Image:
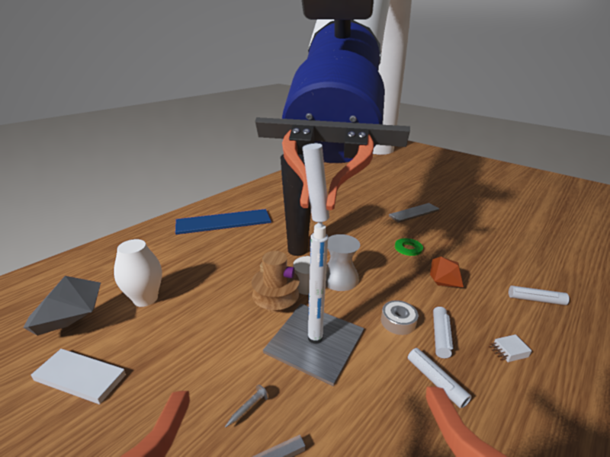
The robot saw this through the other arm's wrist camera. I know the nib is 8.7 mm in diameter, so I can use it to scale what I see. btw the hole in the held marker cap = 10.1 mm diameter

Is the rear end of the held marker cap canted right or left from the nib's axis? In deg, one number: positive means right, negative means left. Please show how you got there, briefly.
Bottom at (321, 217)
50 mm back along its center line: (312, 149)
If it were straight, that would be at (324, 149)
The difference has a component of 11.3 px left
At about 1.55 px/mm, that's 11.3 / 1.55 = 7.3 mm
Its rear end leans asin(7.3 / 50) = 8° that way, so its bottom points right
Final answer: -8
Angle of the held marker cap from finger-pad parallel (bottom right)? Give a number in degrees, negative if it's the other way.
8
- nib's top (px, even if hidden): (320, 219)
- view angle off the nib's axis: 61°
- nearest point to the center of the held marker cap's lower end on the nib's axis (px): (320, 216)
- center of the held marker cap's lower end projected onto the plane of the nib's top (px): (320, 221)
